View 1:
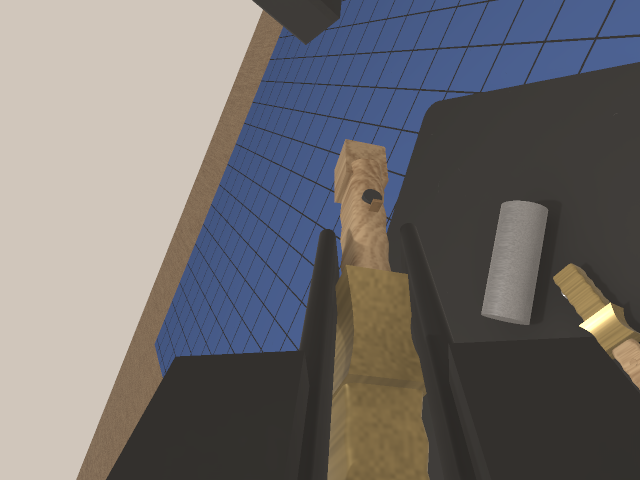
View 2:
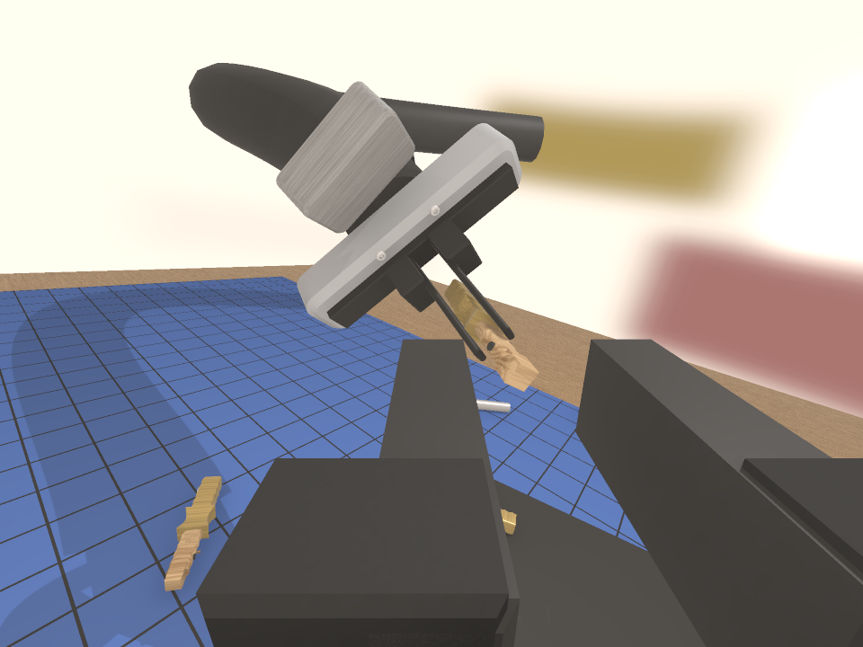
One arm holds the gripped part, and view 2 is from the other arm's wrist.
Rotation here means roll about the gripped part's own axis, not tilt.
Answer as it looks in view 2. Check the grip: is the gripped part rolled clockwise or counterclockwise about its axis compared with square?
counterclockwise
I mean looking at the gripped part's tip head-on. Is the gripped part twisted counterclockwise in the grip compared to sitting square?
yes
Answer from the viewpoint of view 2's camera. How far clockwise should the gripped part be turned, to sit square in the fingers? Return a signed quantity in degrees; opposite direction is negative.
+20
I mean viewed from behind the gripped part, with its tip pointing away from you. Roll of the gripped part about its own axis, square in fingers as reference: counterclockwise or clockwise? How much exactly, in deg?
clockwise, 20°
